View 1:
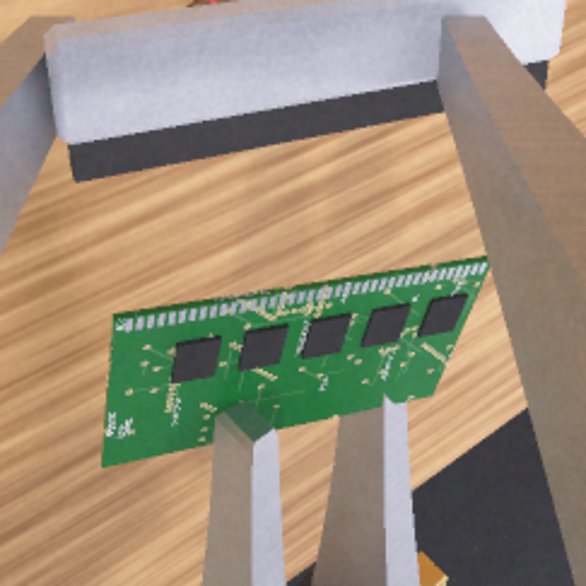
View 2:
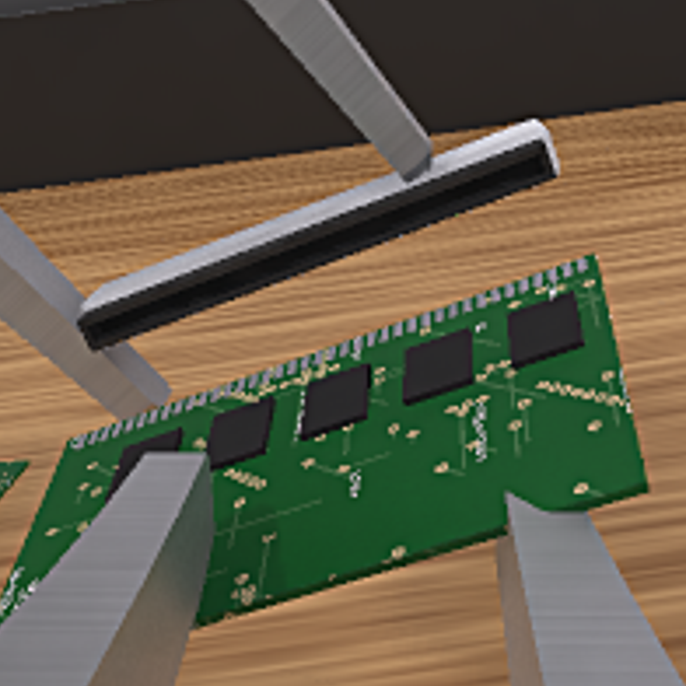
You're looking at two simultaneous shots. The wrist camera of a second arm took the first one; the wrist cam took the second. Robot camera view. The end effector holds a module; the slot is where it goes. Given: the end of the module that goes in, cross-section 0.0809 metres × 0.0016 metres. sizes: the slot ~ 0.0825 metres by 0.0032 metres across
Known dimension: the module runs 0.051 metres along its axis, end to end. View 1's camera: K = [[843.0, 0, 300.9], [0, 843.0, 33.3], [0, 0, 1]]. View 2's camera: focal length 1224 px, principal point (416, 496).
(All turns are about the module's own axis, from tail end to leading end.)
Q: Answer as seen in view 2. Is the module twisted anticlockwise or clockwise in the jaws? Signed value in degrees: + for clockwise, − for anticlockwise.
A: -22
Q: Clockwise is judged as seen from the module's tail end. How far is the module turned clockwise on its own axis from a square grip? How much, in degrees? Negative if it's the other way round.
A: -22
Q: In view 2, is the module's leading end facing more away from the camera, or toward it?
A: Away
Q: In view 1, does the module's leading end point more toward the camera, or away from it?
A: Toward
